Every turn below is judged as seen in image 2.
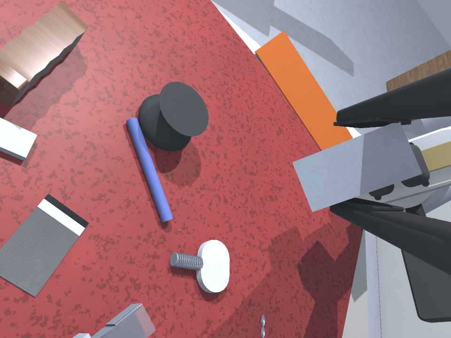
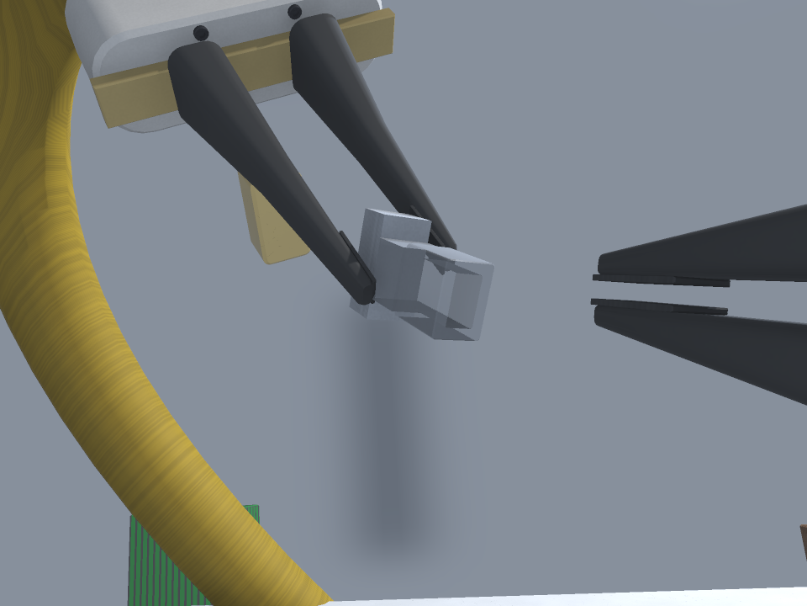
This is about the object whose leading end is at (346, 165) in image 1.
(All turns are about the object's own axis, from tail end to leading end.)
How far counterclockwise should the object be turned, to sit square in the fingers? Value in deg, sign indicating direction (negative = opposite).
25.4
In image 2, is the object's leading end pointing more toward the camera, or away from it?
toward
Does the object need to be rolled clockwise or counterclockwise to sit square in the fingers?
counterclockwise
